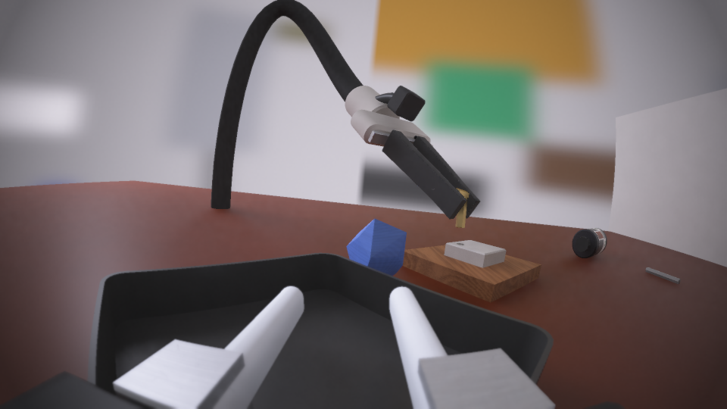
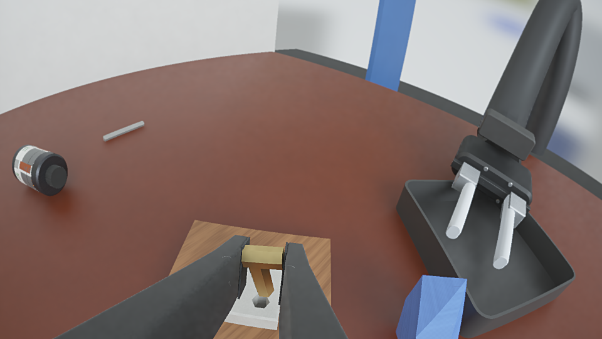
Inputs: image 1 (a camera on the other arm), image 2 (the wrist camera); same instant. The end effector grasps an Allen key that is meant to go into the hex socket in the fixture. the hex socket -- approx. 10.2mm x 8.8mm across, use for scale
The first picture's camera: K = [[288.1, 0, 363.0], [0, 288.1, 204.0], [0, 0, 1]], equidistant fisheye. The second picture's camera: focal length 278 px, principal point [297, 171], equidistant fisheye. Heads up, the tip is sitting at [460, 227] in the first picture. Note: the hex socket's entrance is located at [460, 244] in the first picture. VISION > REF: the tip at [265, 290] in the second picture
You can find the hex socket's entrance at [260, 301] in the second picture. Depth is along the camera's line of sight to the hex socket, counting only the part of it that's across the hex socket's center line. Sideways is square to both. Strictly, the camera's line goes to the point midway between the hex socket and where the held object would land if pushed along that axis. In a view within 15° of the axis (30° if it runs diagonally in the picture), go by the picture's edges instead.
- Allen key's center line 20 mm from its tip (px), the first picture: [461, 207]
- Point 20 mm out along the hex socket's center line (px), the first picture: [463, 224]
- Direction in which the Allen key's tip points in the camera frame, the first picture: [-0.12, 0.99, -0.08]
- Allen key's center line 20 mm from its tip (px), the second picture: [259, 271]
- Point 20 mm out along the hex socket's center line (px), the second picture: [260, 282]
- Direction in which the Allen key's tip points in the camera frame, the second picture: [0.03, 0.76, 0.65]
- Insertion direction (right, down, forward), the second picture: [-0.10, 0.83, 0.56]
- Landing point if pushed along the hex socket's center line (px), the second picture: [264, 305]
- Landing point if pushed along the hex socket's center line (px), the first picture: [457, 243]
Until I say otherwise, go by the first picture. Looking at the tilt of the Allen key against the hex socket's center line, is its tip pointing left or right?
Right
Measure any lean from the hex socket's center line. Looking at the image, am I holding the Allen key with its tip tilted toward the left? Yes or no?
No
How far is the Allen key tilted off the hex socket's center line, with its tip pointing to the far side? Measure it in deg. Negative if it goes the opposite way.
-10
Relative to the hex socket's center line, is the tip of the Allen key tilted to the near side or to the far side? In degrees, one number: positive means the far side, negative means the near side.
-10
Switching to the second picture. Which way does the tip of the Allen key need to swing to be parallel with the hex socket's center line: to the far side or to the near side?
Near side
